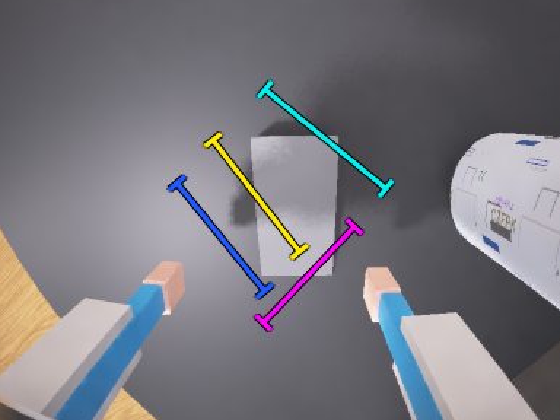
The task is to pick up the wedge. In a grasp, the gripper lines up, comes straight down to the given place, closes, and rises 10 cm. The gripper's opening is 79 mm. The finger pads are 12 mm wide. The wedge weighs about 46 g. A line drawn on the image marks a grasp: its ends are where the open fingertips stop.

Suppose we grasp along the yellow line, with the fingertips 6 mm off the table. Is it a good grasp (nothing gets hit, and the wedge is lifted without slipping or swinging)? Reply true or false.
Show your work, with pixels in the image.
Open fingertips: [212, 140] and [299, 251]
Way in: a finger hits the wedge at [309, 247].
Answer: false
